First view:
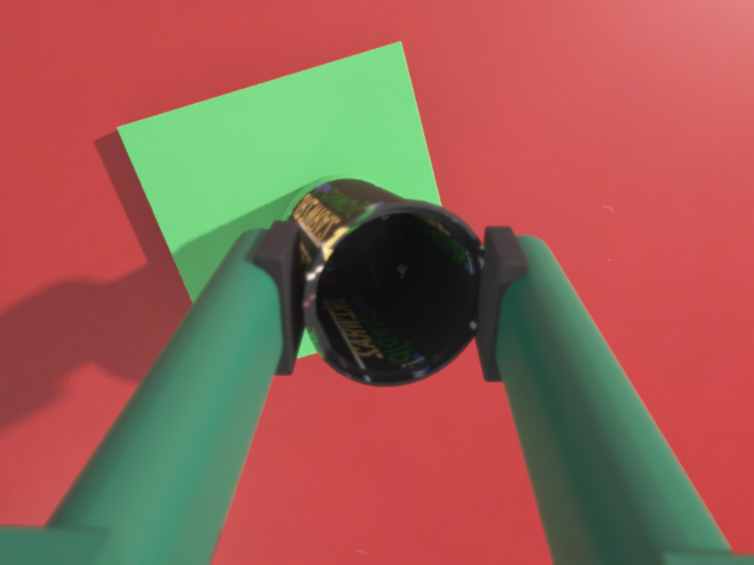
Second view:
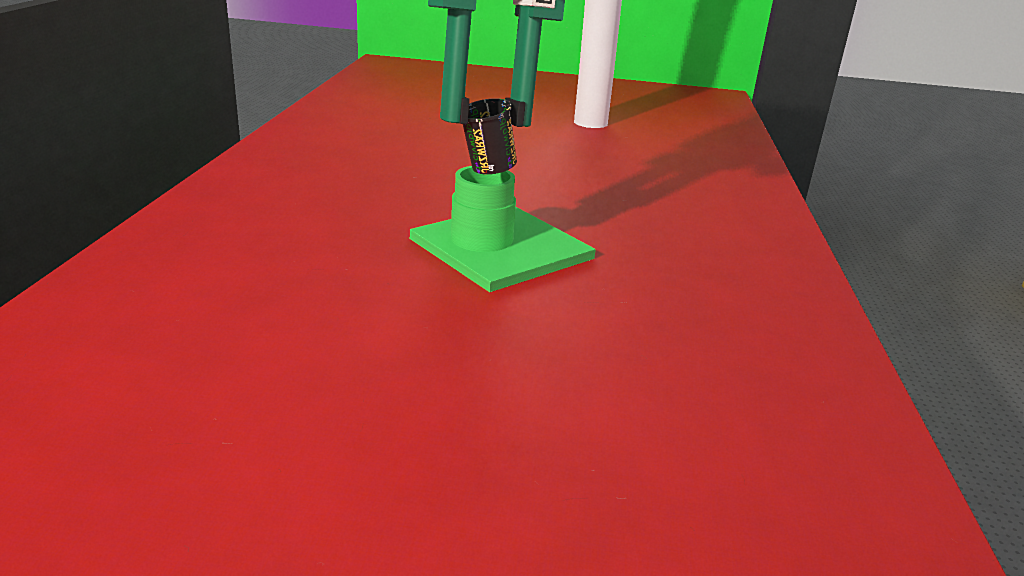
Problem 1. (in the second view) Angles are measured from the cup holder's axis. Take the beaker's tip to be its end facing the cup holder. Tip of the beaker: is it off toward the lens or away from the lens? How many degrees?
Away from the lens, 5°

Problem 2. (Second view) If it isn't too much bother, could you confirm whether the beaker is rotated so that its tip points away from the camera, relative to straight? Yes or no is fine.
Yes

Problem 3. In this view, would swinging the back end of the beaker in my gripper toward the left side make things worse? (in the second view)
Yes

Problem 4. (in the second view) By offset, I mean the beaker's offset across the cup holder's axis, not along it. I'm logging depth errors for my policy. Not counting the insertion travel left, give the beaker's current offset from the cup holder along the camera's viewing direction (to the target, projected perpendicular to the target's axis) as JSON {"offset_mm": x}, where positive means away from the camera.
{"offset_mm": -15.4}

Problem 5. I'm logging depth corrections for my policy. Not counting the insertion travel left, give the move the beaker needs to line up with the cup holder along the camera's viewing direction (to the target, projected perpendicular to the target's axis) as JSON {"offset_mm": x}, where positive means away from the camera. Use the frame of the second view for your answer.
{"offset_mm": 15.4}

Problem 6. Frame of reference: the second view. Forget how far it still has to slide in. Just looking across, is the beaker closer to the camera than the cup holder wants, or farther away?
closer

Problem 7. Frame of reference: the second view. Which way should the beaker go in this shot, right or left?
It should go left.

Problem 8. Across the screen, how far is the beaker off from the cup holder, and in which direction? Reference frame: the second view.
6.4 mm to the right

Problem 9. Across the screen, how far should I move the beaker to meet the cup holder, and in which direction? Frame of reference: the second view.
6.4 mm to the left
